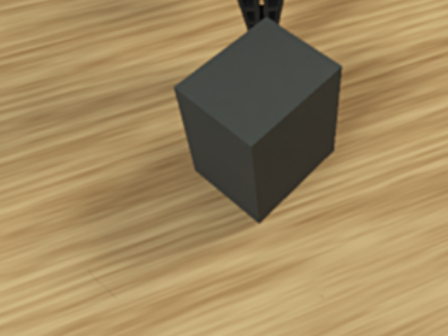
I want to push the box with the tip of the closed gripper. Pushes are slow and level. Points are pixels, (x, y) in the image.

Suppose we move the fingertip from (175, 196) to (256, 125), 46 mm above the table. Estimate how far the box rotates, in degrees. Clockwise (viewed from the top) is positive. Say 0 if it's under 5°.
0
